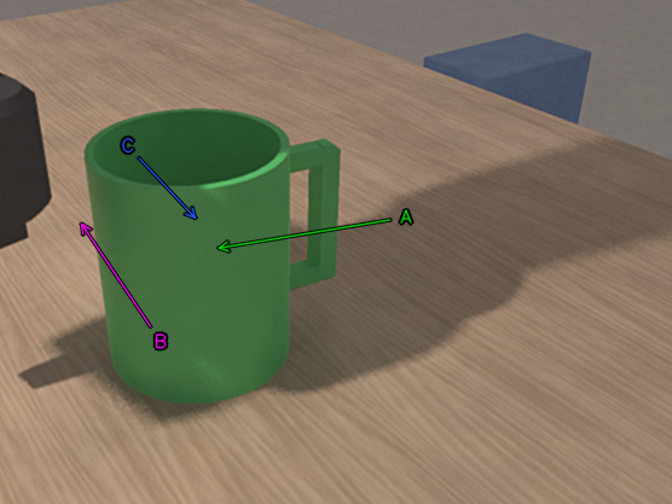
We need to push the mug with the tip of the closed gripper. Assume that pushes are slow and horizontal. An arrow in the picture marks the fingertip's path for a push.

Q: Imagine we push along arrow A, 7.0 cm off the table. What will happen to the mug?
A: It slides, and turns clockwise by about 30° (seen from above).
